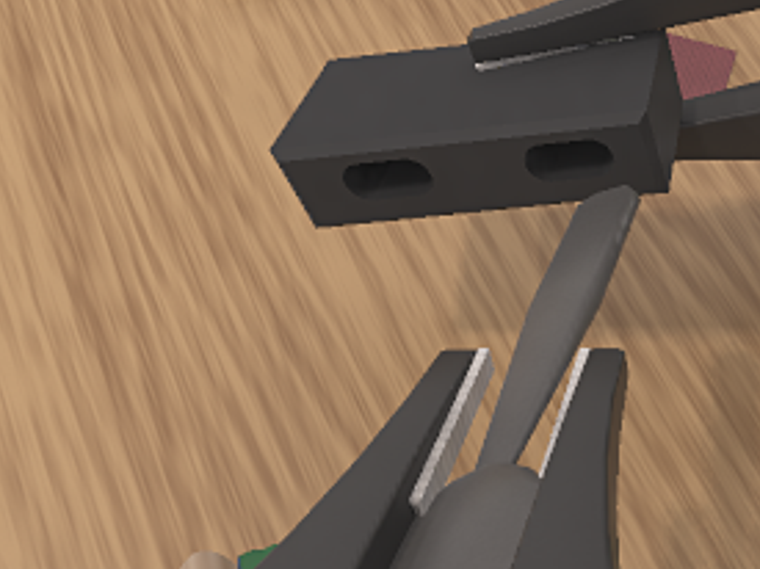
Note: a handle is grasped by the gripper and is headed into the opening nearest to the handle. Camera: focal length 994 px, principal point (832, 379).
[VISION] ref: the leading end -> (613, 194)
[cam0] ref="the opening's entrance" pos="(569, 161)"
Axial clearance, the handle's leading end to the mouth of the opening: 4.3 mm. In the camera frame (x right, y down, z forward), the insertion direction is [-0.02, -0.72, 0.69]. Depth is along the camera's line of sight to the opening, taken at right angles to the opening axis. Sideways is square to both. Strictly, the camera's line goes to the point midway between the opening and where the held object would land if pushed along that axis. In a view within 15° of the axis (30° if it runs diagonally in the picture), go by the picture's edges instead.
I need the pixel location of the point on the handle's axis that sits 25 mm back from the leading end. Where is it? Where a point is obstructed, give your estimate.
(582, 266)
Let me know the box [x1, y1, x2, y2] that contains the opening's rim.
[524, 139, 614, 181]
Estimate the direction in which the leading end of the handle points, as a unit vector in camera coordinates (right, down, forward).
[0.04, -0.63, 0.77]
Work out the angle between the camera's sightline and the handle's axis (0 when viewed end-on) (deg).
32
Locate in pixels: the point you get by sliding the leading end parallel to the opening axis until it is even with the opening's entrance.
(616, 181)
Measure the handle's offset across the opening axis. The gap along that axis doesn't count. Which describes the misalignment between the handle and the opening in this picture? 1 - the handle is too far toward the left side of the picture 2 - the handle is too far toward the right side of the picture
2
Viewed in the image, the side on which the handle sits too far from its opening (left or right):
Right
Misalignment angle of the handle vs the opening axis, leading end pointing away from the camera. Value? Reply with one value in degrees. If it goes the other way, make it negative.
5
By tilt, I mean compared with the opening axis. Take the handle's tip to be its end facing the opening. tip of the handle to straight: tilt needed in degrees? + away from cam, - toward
-5°
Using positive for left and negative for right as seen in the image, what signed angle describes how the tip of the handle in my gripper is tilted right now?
-6°
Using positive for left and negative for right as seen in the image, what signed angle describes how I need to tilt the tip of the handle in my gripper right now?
6°
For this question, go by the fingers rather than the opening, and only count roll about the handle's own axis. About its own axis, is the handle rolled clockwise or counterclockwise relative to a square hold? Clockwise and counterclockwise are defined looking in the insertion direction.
Counterclockwise
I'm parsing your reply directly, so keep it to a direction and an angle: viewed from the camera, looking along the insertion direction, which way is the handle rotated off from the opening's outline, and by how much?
counterclockwise 12°
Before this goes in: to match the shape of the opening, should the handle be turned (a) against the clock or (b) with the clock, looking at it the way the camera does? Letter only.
b
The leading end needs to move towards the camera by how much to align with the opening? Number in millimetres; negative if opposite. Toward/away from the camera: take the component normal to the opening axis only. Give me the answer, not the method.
2
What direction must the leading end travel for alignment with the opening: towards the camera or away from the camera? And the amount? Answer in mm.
2 mm towards
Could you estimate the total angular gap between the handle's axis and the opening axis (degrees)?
8
